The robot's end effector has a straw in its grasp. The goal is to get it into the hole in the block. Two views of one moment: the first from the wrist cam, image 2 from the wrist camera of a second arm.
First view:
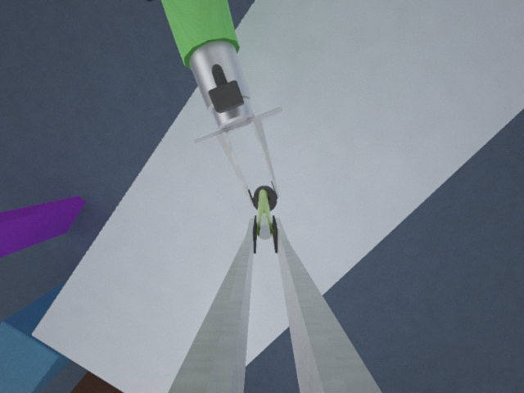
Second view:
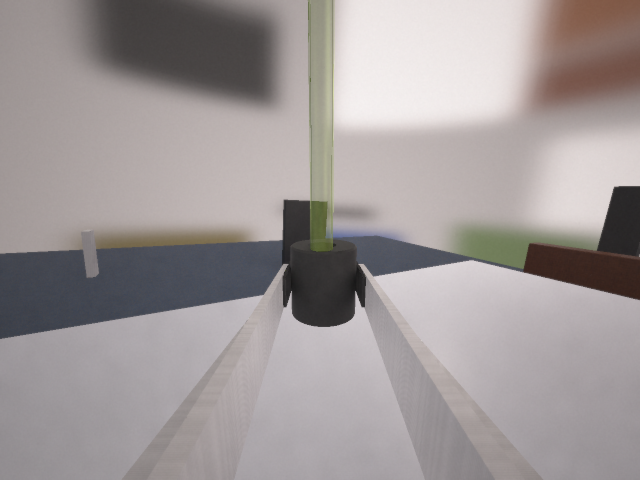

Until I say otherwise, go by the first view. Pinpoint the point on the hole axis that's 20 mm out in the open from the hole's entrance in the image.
[265, 203]
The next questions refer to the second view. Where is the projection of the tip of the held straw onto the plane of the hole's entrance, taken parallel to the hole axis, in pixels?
[321, 249]
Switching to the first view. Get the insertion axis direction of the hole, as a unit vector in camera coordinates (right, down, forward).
[0.00, -0.19, 0.98]
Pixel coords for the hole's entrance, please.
[265, 200]
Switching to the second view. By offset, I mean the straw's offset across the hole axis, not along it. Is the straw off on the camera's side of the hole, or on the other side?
the camera's side
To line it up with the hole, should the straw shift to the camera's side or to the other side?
the other side
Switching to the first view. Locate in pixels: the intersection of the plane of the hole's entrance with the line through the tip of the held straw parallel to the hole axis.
[262, 193]
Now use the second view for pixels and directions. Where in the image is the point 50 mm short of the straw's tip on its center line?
[321, 139]
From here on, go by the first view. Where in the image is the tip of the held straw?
[262, 193]
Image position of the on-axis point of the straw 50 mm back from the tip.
[263, 200]
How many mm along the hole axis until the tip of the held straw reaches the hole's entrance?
0.2 mm
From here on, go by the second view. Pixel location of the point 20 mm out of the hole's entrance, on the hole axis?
[322, 206]
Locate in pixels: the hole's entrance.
[322, 244]
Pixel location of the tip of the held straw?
[321, 248]
